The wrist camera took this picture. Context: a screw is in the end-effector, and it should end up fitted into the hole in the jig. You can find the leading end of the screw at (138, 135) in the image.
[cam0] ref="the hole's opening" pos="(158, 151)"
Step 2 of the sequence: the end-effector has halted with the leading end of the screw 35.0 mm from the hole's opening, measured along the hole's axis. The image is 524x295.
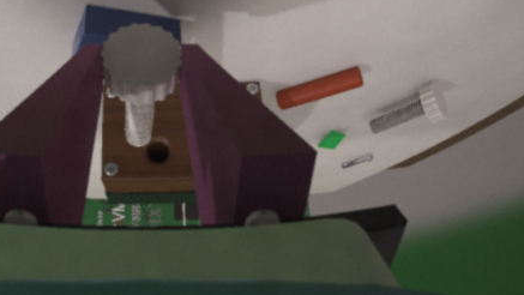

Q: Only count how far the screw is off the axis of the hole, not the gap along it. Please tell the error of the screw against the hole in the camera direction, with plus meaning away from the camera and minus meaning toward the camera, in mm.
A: -3 mm

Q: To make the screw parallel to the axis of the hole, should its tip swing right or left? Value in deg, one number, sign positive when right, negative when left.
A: 1

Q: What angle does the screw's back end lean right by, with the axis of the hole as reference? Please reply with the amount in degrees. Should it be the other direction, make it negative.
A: 1

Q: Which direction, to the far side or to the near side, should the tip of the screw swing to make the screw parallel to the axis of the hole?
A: Far side

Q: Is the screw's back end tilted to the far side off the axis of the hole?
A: Yes
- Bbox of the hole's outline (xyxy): [146, 140, 169, 162]
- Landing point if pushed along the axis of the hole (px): (139, 155)
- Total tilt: 11°
